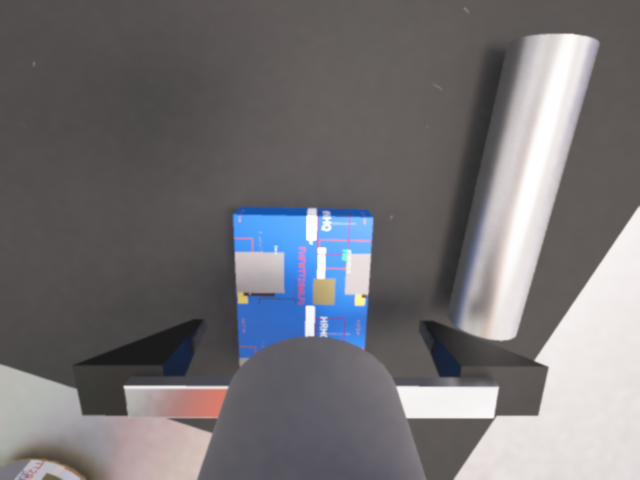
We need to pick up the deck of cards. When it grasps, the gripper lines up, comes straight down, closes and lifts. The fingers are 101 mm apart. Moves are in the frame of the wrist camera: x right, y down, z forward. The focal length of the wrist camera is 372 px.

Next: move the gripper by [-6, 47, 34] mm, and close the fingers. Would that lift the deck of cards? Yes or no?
No
